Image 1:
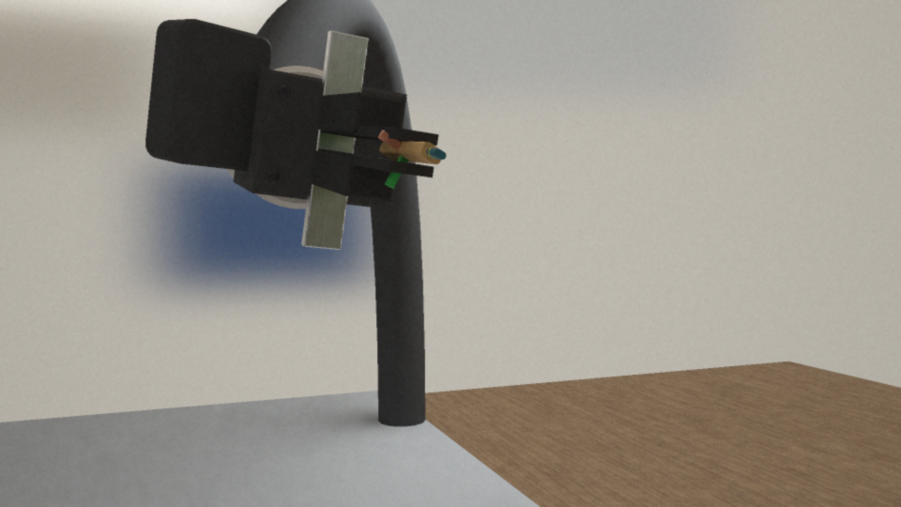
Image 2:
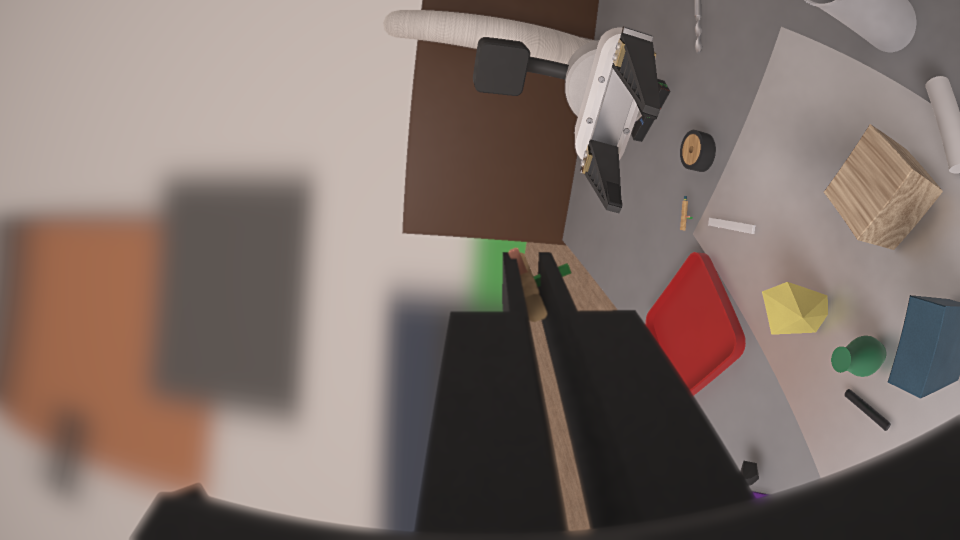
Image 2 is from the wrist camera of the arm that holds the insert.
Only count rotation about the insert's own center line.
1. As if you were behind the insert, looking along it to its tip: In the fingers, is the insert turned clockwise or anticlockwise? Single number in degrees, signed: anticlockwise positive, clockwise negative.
+22.5
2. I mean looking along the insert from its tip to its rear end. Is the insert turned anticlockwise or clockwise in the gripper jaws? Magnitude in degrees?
Clockwise, 22.5°
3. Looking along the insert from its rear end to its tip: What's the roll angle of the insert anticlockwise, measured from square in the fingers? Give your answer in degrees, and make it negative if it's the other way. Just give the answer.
+22.5
